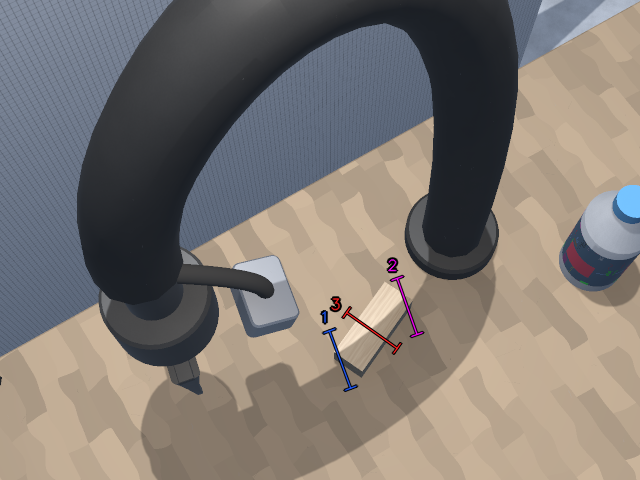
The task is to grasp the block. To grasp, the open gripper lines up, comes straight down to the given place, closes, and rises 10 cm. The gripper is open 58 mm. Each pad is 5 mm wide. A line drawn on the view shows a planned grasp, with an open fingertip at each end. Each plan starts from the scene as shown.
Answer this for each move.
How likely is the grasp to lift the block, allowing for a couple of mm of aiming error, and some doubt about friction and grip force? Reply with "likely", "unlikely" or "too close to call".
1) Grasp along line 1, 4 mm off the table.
unlikely
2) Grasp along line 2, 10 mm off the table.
unlikely
